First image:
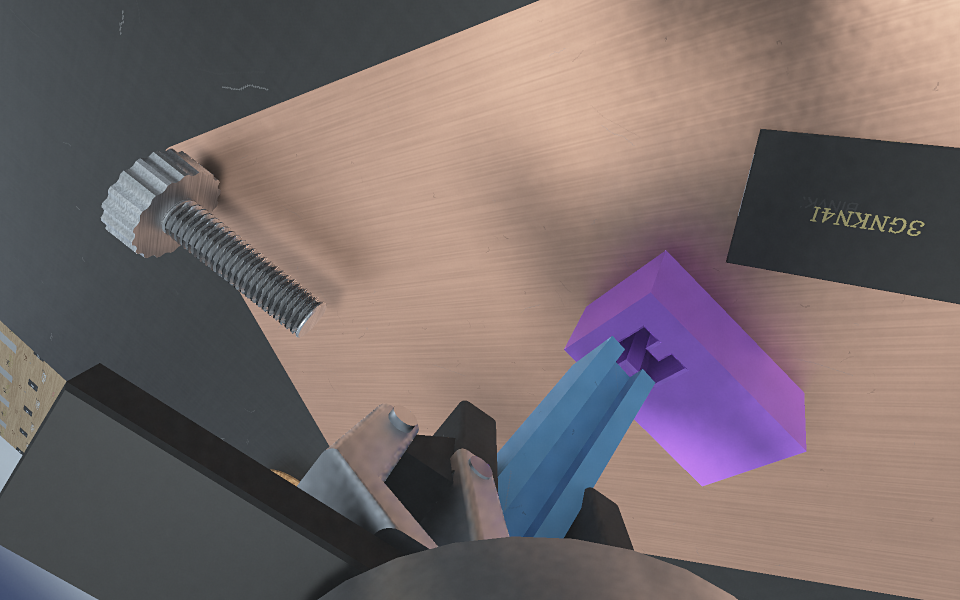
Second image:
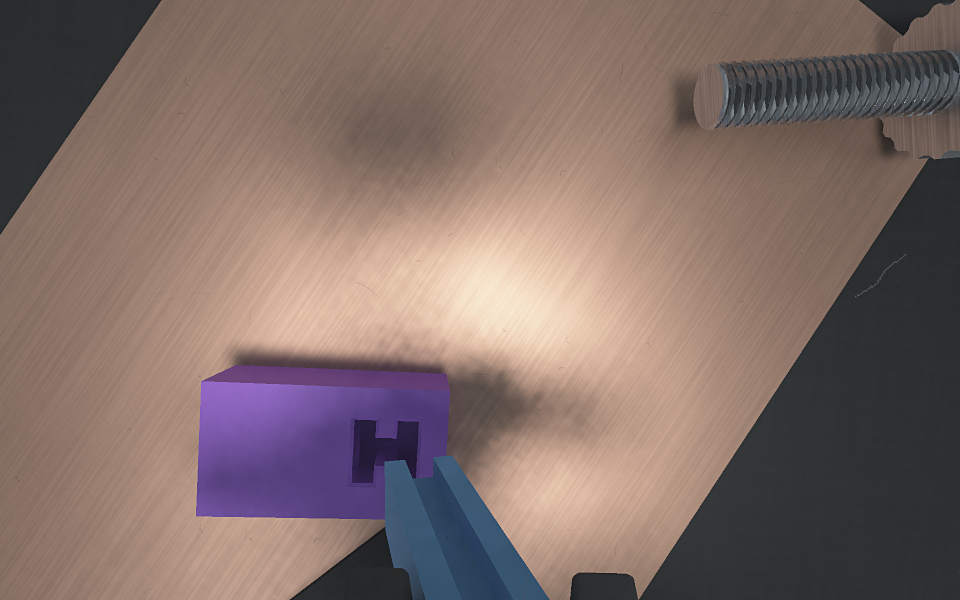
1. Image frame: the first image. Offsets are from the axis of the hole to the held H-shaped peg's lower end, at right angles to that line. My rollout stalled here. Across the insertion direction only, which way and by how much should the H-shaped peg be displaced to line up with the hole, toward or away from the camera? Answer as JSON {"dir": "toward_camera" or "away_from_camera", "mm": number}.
{"dir": "away_from_camera", "mm": 8}
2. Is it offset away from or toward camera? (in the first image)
Toward
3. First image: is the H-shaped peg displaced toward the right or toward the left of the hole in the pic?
toward the left
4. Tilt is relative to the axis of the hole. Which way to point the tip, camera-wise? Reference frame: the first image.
Toward the camera.
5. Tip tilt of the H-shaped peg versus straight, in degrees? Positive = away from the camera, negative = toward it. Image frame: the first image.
+5°
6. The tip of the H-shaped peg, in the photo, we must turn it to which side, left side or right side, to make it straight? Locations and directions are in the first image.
left
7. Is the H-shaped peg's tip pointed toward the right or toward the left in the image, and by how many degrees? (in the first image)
Toward the right, 8°
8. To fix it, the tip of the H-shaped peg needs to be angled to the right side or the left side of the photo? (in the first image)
It needs to be angled to the left side.
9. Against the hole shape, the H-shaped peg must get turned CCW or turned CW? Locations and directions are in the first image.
CW
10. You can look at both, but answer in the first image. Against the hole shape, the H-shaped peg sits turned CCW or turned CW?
CCW
